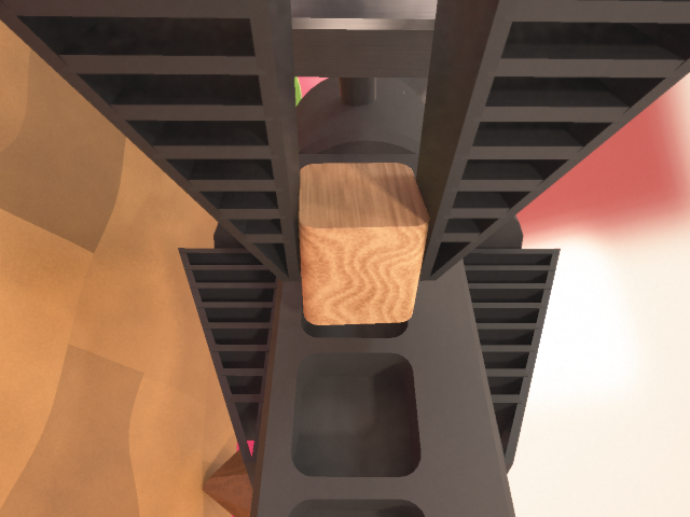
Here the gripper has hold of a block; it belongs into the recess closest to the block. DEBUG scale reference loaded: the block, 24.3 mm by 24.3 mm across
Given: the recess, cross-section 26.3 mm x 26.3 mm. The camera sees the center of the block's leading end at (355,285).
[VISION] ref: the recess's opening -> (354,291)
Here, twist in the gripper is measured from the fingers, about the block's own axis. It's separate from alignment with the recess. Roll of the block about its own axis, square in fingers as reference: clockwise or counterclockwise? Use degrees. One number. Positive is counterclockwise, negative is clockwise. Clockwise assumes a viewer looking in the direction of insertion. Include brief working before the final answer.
Across its leading end, its midline runs from (303,287) to (405,284)
Square in the fingers, that would run from (304,285) to (406,285)
So it's rolled about 2° counterclockwise
Answer: 2
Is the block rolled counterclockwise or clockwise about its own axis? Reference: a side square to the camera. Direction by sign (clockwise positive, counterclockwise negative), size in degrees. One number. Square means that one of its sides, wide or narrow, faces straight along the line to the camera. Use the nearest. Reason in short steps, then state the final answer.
Across its leading end, its midline runs from (303,287) to (405,284)
Square to the camera, that would run from (304,282) to (406,288)
So it's rolled about 7° counterclockwise
Answer: -7
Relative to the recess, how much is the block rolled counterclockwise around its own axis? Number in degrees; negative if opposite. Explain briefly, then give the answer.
Across its leading end, its midline runs from (303,287) to (405,284)
Matched to the recess, that would run from (304,284) to (406,286)
So it's rolled about 4° counterclockwise
Answer: 4
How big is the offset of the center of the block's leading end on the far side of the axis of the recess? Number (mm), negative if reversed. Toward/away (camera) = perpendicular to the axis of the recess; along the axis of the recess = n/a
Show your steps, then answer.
Leading end at (355,285), recess at (354,291)
Gap along the axis ≈ 7.8 mm
Pushed straight in, it lands at (354,303)
Its miss has a component of 11.3 px closer to the camera
Scale that way ≈ 3.32 px/mm
Offset = 11.3 / 3.32 = 3.4 mm
Answer: -3.4
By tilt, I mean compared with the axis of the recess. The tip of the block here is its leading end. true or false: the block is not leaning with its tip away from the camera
true
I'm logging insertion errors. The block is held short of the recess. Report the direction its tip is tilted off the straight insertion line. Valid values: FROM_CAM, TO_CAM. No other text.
TO_CAM
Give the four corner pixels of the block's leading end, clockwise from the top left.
(304,254), (397,251), (415,322), (303,326)
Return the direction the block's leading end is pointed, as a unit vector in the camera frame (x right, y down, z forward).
[-0.02, 0.76, 0.65]
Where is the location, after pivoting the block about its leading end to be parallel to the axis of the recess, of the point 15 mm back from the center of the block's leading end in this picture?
(356,245)
